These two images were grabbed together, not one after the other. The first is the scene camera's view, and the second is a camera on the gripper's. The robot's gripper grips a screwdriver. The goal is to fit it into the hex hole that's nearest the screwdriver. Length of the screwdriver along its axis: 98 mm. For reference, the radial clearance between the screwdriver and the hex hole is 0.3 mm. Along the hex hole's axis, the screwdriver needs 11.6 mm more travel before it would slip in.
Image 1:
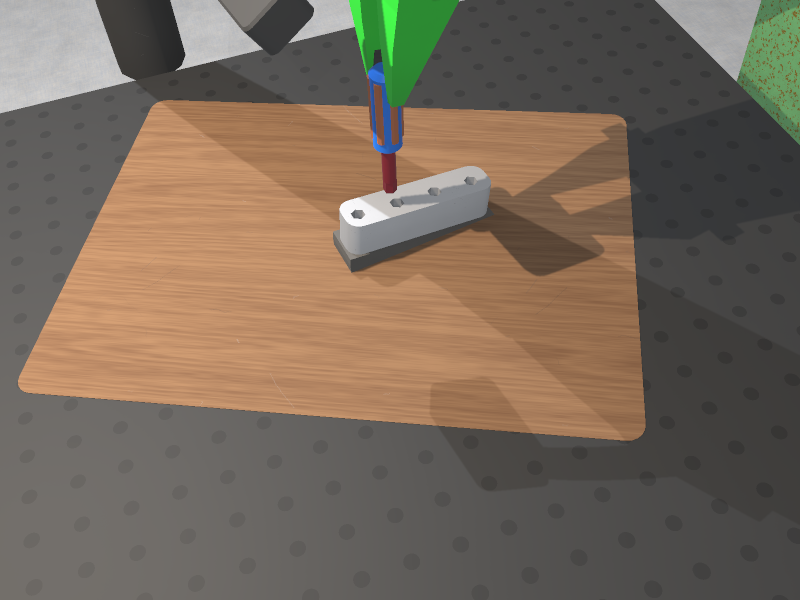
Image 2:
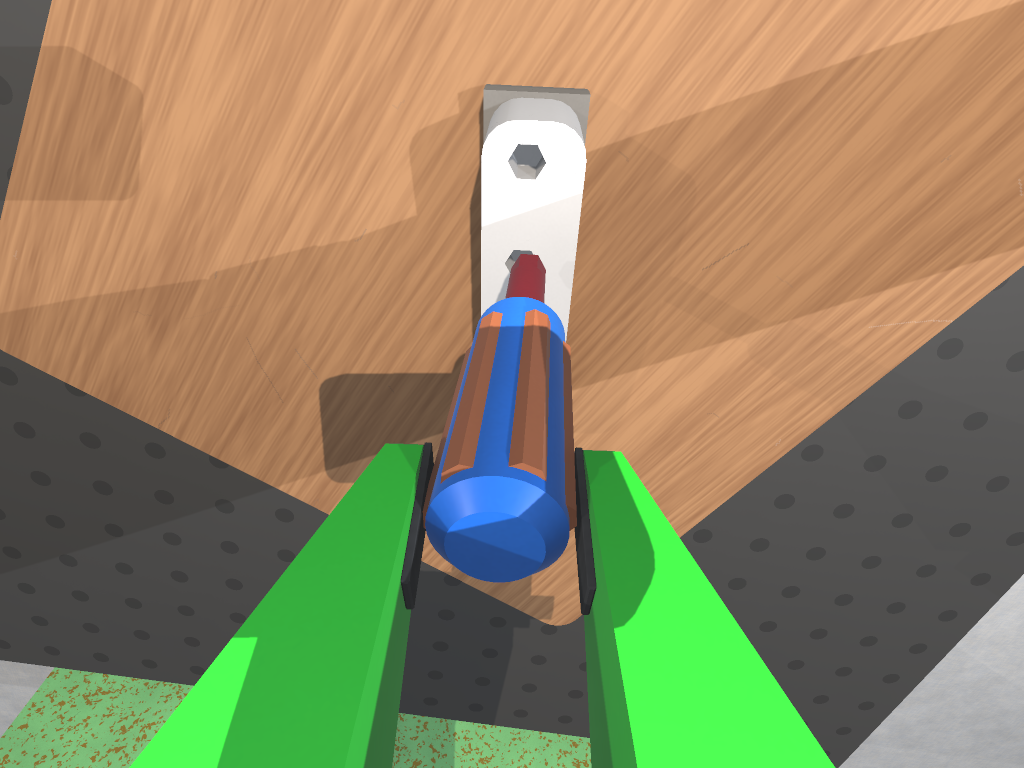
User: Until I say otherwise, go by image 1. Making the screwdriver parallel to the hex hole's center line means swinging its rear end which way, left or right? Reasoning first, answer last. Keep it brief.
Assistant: Tip at (390, 189)
50 mm back along its center line: (387, 132)
If it were straight, that would be at (392, 128)
The difference has a component of 5.3 px left
At about 1.6 px/mm, that's 5.3 / 1.6 = 3.3 mm
Its rear end leans asin(3.3 / 50) = 4° that way, so its tip points right
Answer: Right
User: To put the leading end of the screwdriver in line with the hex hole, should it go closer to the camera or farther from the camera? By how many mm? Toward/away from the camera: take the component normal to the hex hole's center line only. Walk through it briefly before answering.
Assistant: Image 1: tip at (390, 189), hex hole at (396, 202)
Image 2: tip at (528, 268), hex hole at (521, 264)
Let g be the gap along the axis, d the offset away from image 1's camera, and s the offset to the right in image 1
s ≈ -5.0 mm
In image 1 it looks 8.4 mm out along the axis: 0.75 g + 0.66 d = 8.4
In image 2 it looks 1.9 mm across the axis (right is positive): 0.89 d - 0.46 s = 1.9
Solving: g = 11.6 mm, d = -0.4 mm
Answer: Farther, 0.4 mm
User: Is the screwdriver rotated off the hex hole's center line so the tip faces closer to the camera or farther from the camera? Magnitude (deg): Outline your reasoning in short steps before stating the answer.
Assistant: Tip at (390, 189)
50 mm back along its center line: (387, 132)
If it were straight, that would be at (392, 128)
The difference has a component of 3.5 px closer to the camera
At about 0.97 px/mm, that's 3.5 / 0.97 = 3.6 mm
Its rear end leans asin(3.6 / 50) = 4° that way, so its tip points farther from the camera
Answer: Farther, 4 degrees
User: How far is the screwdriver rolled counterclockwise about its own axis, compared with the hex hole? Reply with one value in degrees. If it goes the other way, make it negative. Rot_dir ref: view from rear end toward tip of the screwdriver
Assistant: 0
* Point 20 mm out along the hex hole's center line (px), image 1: (398, 180)
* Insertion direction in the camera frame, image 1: [-0.04, 0.67, 0.74]
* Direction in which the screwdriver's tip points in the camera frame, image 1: [0.03, 0.61, 0.79]
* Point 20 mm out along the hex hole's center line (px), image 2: (519, 297)
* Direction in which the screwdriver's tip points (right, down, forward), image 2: [0.07, -0.53, 0.84]
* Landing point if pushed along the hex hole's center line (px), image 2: (529, 250)
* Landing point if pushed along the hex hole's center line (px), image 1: (389, 202)
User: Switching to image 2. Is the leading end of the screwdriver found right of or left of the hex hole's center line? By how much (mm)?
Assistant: Right, 2.0 mm
